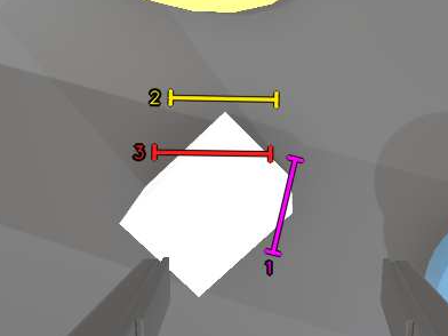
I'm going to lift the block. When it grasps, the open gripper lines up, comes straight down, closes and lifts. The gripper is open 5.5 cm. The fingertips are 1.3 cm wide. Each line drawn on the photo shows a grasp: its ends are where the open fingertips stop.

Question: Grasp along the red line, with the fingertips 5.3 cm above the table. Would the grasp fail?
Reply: Yes
